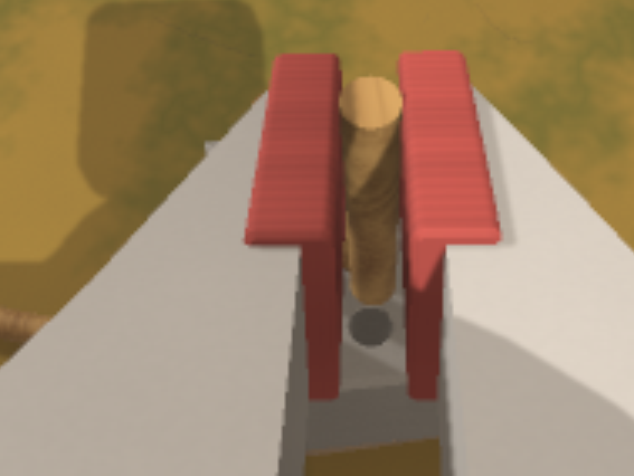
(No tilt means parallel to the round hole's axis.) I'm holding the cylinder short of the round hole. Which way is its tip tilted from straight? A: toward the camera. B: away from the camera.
B

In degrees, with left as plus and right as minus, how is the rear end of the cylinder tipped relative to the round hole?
+4°

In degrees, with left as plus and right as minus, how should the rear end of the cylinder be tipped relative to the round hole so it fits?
-4°
